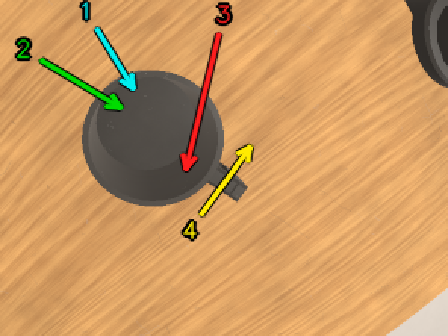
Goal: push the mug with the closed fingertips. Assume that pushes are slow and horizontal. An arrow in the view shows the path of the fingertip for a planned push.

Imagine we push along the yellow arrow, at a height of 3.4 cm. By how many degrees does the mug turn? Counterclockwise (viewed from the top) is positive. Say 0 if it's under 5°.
34

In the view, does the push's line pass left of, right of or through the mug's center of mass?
Right of it

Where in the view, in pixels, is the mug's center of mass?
(156, 133)
